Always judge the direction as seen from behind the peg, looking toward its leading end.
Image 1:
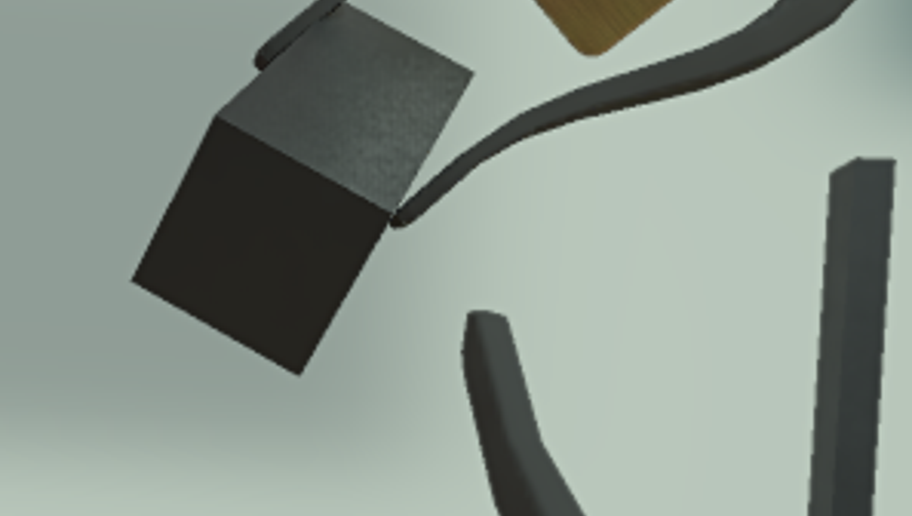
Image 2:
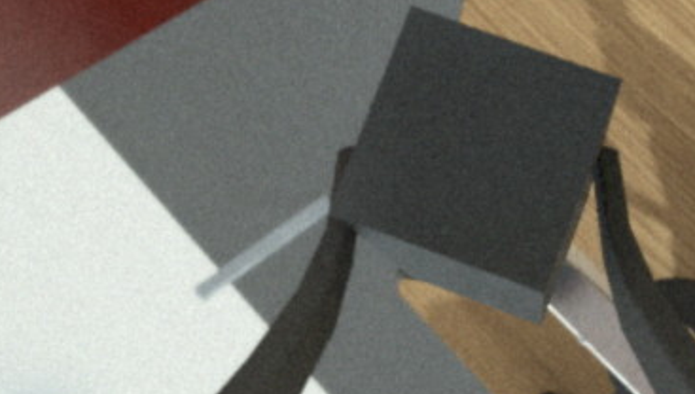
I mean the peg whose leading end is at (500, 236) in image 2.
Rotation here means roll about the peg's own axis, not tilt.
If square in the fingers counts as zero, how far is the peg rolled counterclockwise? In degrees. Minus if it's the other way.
-20.7
